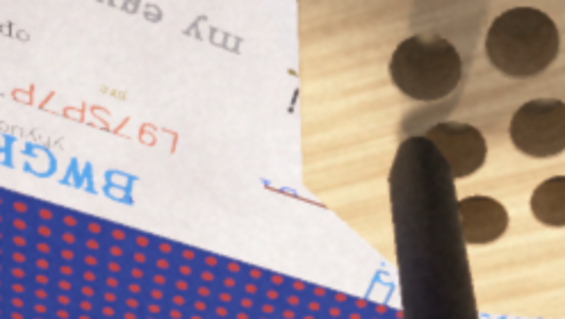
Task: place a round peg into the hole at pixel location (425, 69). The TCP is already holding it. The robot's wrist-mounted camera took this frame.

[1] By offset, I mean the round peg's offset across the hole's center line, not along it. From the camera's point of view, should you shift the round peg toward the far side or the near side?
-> The near side

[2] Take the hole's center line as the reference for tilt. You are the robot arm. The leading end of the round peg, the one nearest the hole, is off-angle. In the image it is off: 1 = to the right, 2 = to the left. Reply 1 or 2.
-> 2

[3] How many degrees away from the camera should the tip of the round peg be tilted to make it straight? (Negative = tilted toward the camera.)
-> 5°

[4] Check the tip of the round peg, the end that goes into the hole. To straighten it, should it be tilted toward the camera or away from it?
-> Away from it

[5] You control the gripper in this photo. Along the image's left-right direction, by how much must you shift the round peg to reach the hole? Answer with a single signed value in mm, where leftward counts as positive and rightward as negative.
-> -0.7 mm

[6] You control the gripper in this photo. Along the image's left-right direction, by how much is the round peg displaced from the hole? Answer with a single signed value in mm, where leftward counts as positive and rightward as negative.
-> +0.7 mm
